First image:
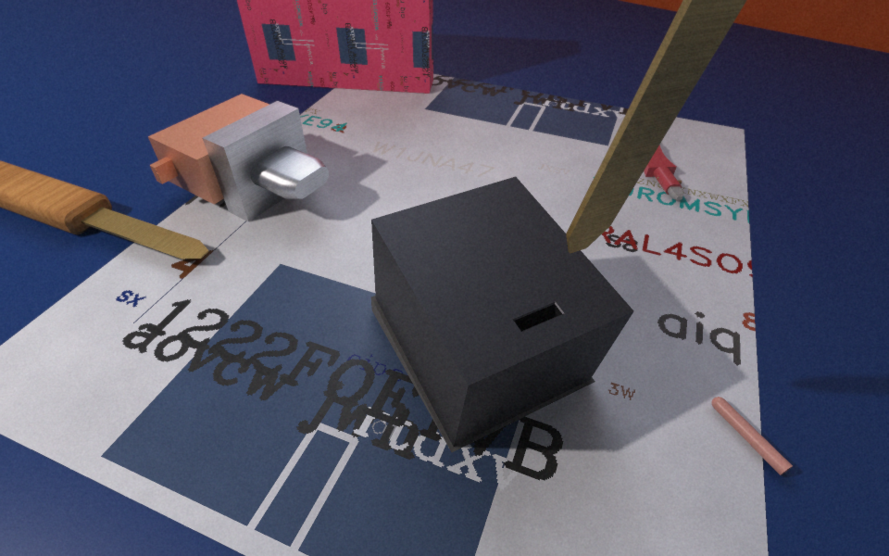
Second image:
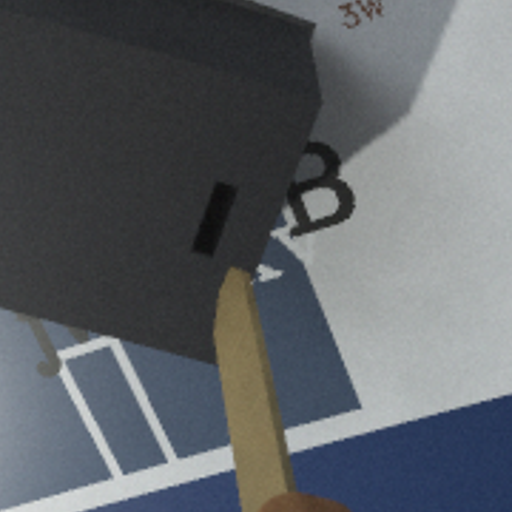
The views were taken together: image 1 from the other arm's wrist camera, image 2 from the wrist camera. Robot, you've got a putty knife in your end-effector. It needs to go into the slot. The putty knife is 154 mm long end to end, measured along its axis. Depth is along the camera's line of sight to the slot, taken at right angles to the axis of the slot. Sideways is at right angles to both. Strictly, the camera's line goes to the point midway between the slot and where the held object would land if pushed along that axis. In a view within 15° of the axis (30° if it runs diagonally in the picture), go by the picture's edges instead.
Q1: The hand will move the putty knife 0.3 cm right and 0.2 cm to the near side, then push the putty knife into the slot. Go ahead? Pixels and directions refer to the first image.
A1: No. That move goes the wrong way. Tilt the putty knife's back end 4 degrees left and 3 degrees to the far side, pivoting on its leading end. Twist it 3 degrees counterclockwise, as seen from its back end. Move the putty knife 0.3 cm left and 0.2 cm to the near side. Then slide it straight in.
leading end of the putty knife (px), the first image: (577, 249)
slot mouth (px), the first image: (538, 316)
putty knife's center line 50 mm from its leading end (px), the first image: (674, 74)
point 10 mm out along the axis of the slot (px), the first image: (546, 296)
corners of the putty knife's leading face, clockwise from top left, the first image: (568, 251), (584, 246), (586, 248), (569, 253)
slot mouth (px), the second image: (215, 220)
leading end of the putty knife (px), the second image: (226, 279)
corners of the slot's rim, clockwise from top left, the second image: (217, 182), (238, 188), (213, 257), (192, 251)
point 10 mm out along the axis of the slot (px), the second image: (215, 244)
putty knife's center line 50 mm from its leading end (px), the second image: (261, 461)
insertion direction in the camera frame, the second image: [-0.02, -0.64, 0.77]
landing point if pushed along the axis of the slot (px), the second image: (226, 205)
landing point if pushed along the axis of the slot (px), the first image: (550, 314)

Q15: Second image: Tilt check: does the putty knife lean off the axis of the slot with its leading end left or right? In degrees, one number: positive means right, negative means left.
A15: -5

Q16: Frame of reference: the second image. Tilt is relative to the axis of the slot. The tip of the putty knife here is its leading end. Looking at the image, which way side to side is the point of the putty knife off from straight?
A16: Left
